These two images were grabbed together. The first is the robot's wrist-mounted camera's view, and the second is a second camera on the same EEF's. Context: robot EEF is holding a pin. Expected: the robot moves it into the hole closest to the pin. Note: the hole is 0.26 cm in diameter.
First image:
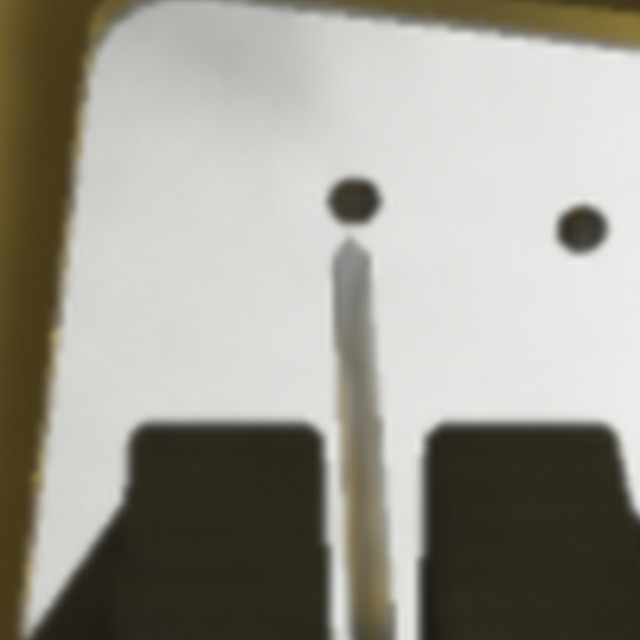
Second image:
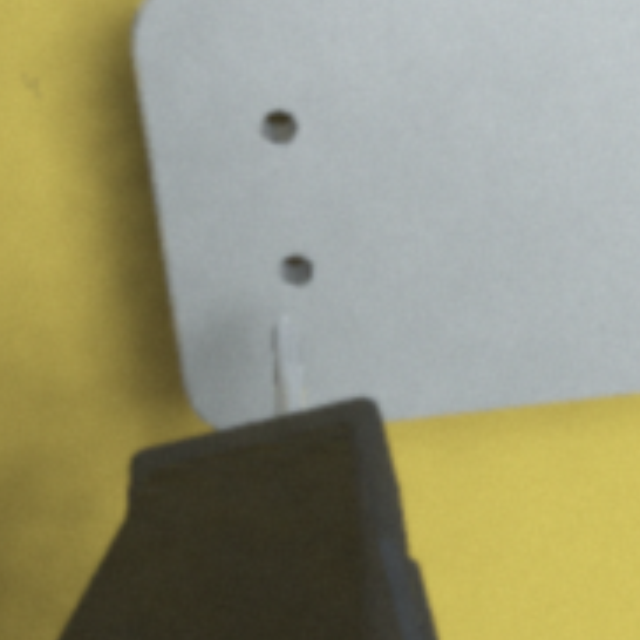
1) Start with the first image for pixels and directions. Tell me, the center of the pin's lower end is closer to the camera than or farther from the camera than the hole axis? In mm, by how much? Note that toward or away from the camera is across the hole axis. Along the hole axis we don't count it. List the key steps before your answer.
The first image: leading end at (349, 236), hole at (354, 201)
The second image: leading end at (284, 316), hole at (295, 271)
Let g be the gap along the axis, d the offset away from the first image's camera, and s the offset to the right in the first image
s ≈ -0.3 mm
In the first image it looks 1.6 mm out along the axis: 0.41 g + 0.91 d = 1.6
In the second image it looks 3.1 mm out along the axis: 0.4 g - 0.23 d - 0.89 s = 3.1
Solving: g = 6.4 mm, d = -1.1 mm
So: Closer, 1.1 mm
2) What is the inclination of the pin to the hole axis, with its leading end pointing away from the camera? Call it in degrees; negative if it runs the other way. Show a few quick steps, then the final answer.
Leading end at (349, 236)
30 mm back along its center line: (368, 565)
If it were straight, that would be at (371, 563)
The difference has a component of 1.7 px farther from the camera
At about 22.0 px/mm, that's 1.7 / 22.0 = 0.1 mm
Its tail end leans asin(0.1 / 30) = 0° that way
So: 0
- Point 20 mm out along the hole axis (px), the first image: (367, 393)
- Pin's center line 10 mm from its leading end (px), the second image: (288, 378)
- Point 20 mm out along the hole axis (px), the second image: (304, 392)
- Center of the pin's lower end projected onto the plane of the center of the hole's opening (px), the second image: (282, 280)
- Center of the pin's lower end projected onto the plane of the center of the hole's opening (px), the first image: (345, 179)
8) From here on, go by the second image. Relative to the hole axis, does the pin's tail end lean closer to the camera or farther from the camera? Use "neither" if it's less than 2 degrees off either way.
neither
